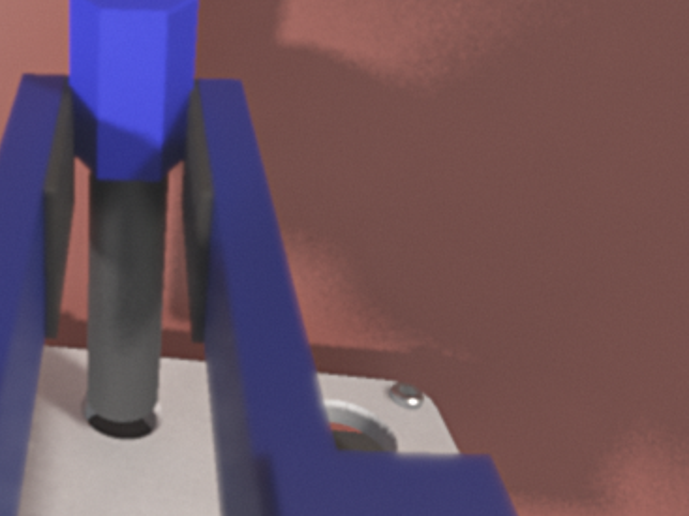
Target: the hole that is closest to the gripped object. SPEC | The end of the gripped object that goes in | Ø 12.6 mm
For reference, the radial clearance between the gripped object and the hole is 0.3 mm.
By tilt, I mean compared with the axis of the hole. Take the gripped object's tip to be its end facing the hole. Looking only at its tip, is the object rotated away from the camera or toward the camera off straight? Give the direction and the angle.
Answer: Away from the camera, 5°
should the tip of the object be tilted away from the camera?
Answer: no
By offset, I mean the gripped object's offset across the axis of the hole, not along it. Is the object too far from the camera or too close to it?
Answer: Too close to the camera, by 2.8 mm.
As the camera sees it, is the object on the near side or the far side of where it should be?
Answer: the near side
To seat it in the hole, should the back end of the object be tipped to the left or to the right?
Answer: right
